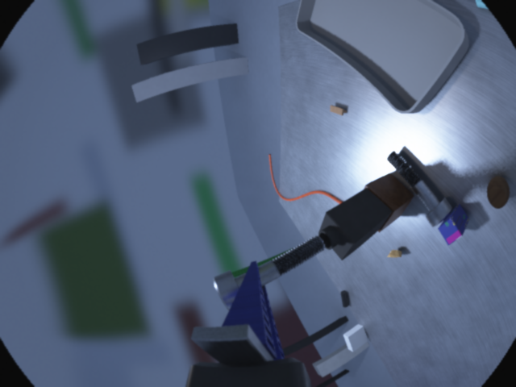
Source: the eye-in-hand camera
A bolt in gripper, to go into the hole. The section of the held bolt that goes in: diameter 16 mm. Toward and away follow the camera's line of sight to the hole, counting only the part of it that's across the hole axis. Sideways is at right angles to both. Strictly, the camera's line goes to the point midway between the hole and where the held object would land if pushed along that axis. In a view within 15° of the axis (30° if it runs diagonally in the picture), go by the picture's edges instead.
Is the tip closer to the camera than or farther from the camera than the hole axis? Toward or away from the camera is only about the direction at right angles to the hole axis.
closer
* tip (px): (319, 242)
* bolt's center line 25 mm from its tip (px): (296, 256)
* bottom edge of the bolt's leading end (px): (323, 249)
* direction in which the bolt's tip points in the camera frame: [0.88, -0.37, 0.29]
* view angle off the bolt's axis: 63°
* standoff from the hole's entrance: 7.8 mm
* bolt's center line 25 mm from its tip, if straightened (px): (296, 256)
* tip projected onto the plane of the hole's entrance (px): (326, 238)
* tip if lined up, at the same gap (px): (318, 244)
